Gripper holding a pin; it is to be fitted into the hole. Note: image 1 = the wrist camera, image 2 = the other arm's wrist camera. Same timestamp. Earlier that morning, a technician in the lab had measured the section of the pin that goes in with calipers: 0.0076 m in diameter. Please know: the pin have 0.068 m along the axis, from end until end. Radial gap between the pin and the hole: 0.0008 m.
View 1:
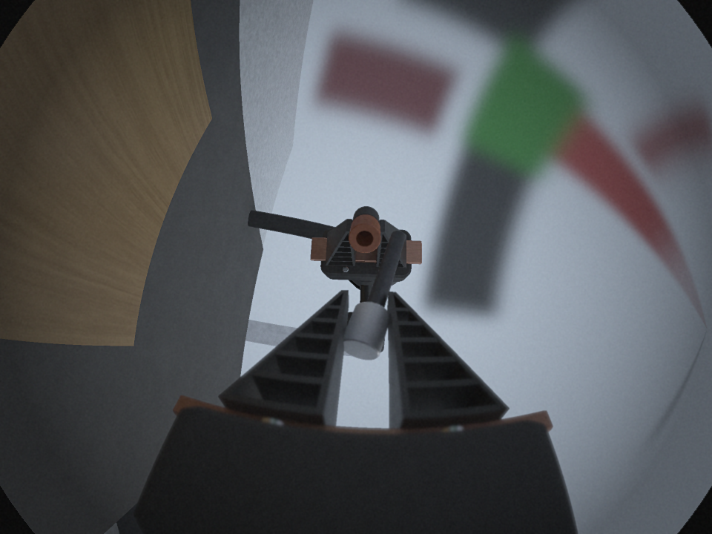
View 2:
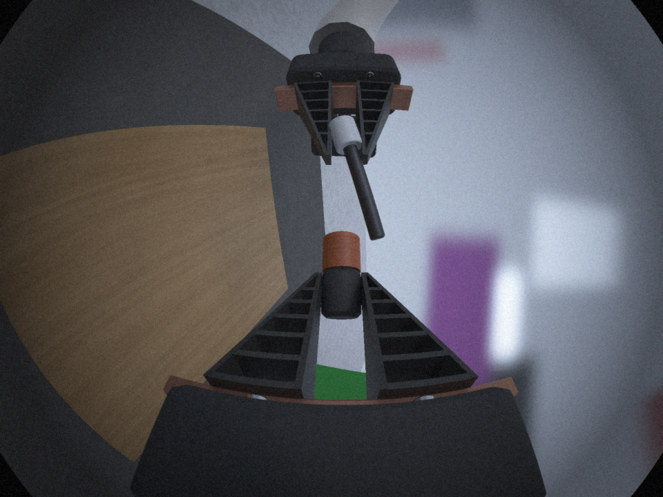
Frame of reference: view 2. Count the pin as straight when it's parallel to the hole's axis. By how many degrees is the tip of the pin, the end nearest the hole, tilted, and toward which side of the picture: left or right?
13° to the right

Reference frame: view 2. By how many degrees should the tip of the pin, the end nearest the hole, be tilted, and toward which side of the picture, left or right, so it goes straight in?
13° to the left

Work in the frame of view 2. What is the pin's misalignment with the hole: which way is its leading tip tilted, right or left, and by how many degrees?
Right, 13 degrees

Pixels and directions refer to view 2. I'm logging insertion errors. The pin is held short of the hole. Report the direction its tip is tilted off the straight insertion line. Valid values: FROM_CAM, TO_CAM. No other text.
FROM_CAM

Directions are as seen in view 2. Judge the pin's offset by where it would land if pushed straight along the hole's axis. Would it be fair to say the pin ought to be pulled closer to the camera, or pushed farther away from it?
pulled

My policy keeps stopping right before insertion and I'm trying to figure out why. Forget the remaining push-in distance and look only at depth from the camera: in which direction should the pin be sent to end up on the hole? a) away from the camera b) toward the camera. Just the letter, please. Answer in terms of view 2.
b

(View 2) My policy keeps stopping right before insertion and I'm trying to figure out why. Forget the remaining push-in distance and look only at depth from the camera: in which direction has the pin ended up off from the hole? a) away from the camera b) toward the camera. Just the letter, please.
a

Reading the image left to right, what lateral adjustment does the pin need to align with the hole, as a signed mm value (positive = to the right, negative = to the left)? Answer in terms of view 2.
-17.4 mm
